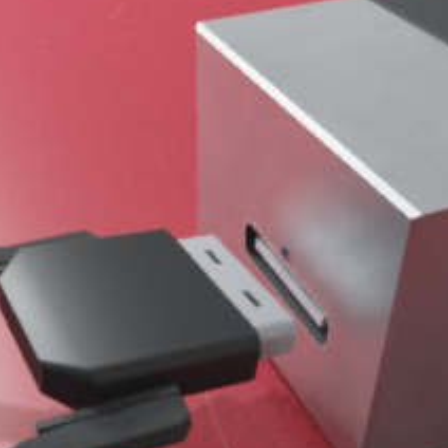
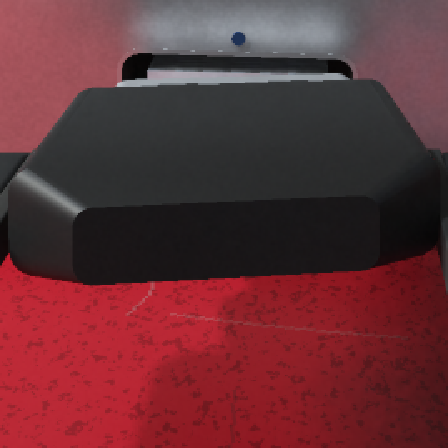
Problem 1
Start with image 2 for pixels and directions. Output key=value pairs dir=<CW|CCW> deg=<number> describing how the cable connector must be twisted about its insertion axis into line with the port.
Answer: dir=CW deg=2
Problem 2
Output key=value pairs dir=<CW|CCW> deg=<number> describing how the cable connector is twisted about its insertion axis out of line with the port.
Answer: dir=CCW deg=2
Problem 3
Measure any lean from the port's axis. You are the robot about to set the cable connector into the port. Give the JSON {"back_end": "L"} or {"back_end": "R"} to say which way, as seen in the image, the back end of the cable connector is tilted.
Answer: {"back_end": "R"}
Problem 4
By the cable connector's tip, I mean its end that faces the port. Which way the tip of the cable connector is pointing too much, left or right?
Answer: It points too much to the left.
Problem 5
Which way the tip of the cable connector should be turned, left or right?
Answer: It should be turned to the right.
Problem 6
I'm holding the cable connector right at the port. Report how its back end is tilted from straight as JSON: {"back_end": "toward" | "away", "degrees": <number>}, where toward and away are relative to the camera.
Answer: {"back_end": "toward", "degrees": 9}
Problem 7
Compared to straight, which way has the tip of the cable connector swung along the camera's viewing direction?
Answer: Away from the camera
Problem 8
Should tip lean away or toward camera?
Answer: toward
